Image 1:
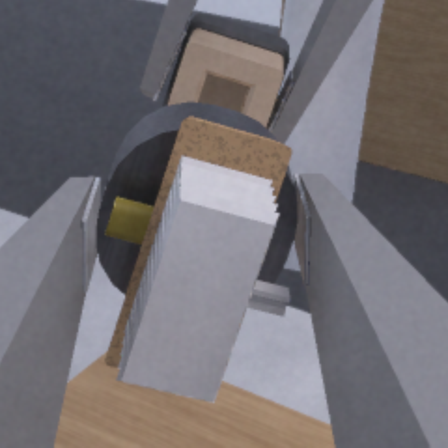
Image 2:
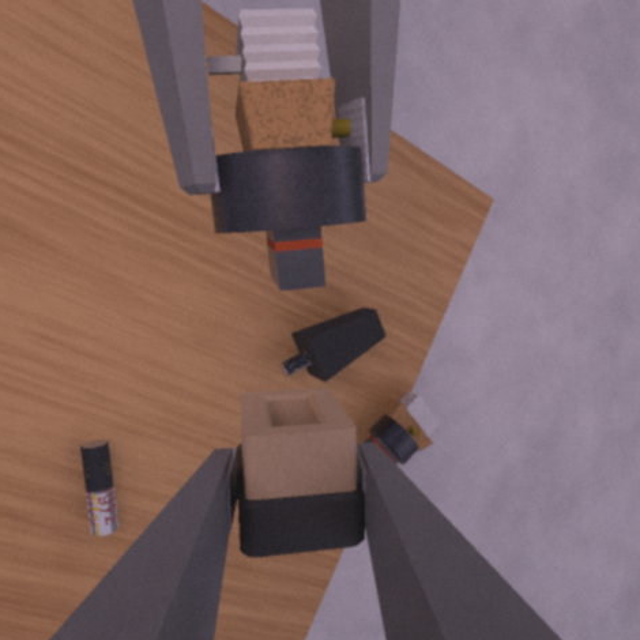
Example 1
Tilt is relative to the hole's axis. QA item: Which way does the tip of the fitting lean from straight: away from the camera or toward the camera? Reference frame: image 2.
The tip leans 4° away from the camera.
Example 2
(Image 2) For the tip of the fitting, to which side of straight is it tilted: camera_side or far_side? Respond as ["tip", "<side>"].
["tip", "far_side"]
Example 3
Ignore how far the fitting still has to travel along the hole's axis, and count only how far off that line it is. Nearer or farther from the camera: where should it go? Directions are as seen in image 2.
farther
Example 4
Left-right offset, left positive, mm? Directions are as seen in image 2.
-1.6 mm
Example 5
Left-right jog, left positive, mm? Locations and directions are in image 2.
1.6 mm
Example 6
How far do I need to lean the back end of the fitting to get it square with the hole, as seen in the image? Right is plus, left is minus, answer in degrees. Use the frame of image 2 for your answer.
4°
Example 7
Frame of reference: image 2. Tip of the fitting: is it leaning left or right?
Right.
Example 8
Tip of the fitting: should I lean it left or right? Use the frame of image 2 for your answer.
Left.
